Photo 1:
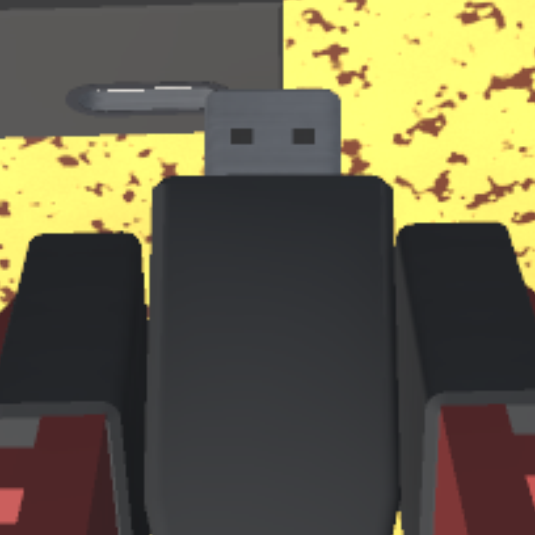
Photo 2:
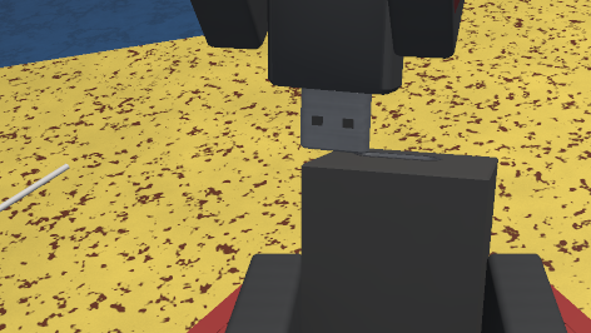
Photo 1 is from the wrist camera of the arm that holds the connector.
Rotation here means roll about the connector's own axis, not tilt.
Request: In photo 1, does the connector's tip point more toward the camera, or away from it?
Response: away
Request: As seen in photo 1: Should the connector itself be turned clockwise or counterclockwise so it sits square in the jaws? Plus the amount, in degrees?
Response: 0°
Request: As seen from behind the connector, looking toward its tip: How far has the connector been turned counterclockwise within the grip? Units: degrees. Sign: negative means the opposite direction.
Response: 0
